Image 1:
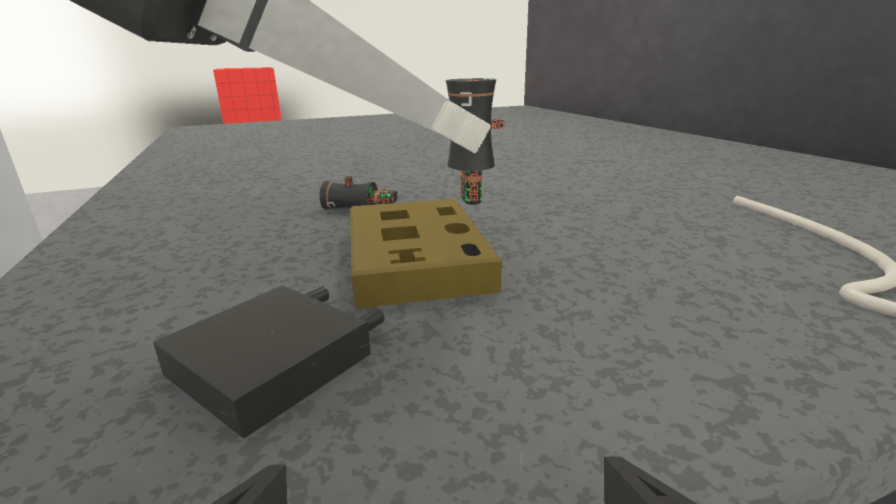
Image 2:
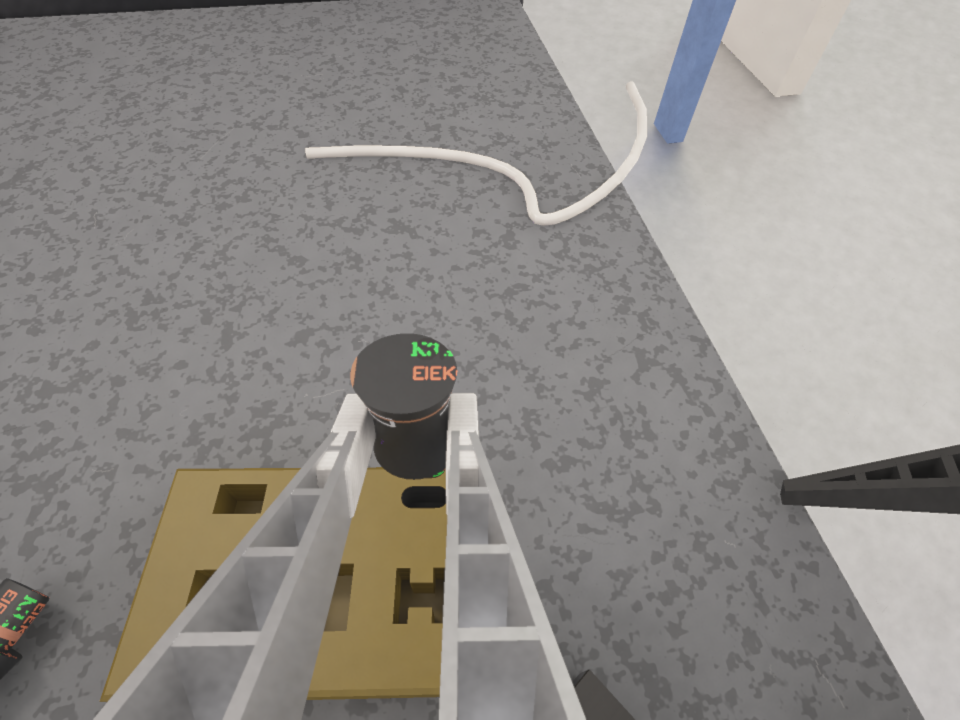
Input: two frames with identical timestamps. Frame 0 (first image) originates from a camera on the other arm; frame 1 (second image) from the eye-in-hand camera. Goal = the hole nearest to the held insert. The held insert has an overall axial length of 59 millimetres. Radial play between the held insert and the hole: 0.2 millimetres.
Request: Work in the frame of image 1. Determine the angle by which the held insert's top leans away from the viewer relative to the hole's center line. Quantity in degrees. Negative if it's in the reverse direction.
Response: 0
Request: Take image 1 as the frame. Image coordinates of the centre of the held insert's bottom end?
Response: (471, 200)
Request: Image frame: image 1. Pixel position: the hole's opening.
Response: (470, 249)
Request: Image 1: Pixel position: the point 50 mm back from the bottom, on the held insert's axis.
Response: (470, 99)
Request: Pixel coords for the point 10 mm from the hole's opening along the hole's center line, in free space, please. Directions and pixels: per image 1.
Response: (470, 232)
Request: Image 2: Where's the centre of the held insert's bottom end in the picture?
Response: (420, 467)
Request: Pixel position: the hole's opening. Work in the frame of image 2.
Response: (424, 497)
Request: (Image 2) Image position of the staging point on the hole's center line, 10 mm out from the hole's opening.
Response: (423, 487)
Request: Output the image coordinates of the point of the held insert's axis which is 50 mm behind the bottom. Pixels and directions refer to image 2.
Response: (407, 390)
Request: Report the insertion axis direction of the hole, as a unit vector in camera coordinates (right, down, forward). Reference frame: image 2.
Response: [-0.03, 0.57, 0.82]
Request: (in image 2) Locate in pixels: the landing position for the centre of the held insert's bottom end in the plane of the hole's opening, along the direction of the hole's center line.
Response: (424, 496)
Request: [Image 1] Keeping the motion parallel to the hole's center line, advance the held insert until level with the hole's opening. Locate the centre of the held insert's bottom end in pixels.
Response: (470, 249)
